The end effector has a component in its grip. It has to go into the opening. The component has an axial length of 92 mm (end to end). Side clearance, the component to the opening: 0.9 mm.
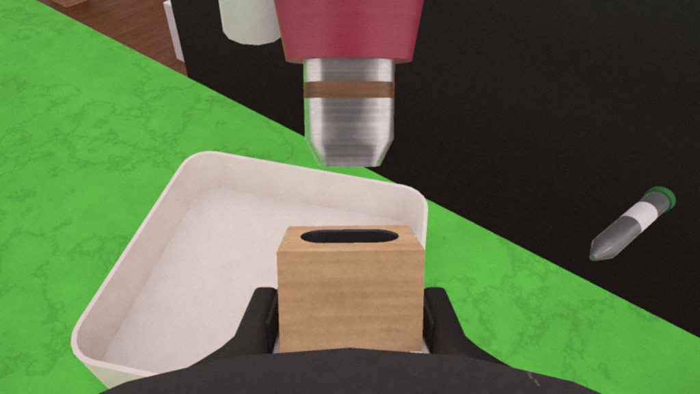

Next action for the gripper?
It's lined up and straight, so slide it straight in.

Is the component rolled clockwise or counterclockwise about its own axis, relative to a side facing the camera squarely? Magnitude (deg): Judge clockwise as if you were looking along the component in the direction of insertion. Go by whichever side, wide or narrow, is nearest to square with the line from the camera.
2 deg counterclockwise
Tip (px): [349, 165]
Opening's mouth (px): [349, 235]
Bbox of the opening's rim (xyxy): [302, 229, 396, 242]
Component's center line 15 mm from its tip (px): [349, 78]
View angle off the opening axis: 74 deg
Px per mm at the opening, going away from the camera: 1.5

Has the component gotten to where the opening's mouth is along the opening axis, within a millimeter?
No
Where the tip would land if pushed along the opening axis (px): [349, 235]
